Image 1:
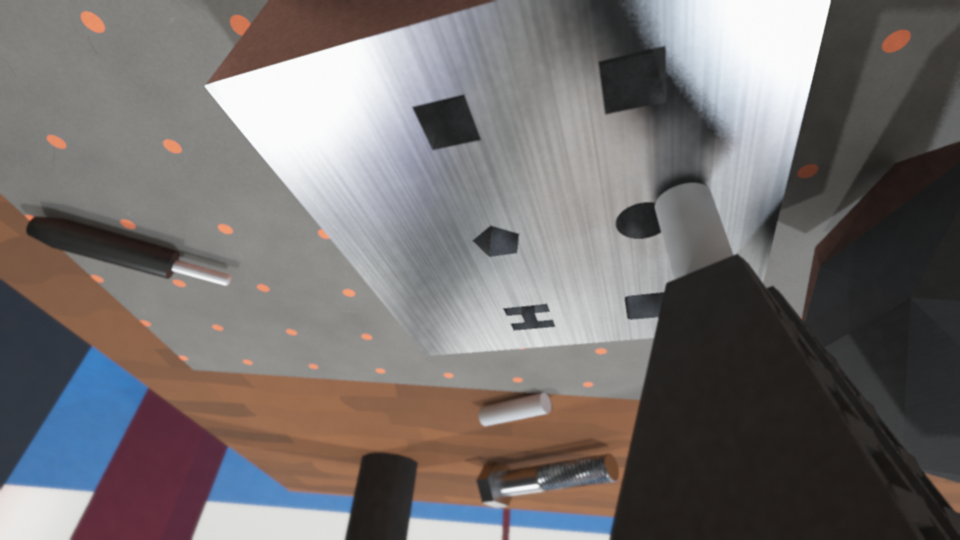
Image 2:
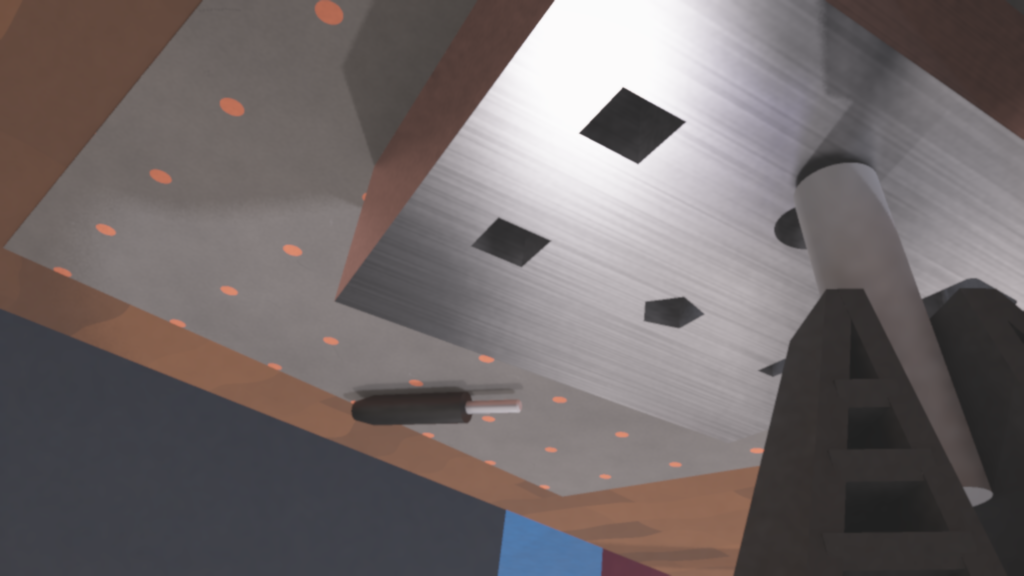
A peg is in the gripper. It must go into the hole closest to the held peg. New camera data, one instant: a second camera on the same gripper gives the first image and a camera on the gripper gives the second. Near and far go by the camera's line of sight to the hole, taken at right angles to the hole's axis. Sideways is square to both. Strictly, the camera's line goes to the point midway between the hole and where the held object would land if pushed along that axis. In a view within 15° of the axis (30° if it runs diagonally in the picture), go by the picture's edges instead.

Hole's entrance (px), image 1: (643, 221)
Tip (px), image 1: (682, 201)
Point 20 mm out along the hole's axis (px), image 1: (658, 310)
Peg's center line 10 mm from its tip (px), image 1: (697, 247)
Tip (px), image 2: (834, 189)
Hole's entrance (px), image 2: (815, 226)
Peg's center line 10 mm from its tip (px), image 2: (856, 258)
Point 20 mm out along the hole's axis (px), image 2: (832, 364)
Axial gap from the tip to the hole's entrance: 0.8 mm
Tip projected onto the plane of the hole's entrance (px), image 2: (834, 184)
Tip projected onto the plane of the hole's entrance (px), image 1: (682, 198)
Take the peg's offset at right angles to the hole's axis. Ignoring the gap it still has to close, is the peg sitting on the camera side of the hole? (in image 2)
Yes
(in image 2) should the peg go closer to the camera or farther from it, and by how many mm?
farther from the camera, 7.7 mm
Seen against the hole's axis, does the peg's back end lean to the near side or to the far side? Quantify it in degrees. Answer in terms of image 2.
3° to the far side
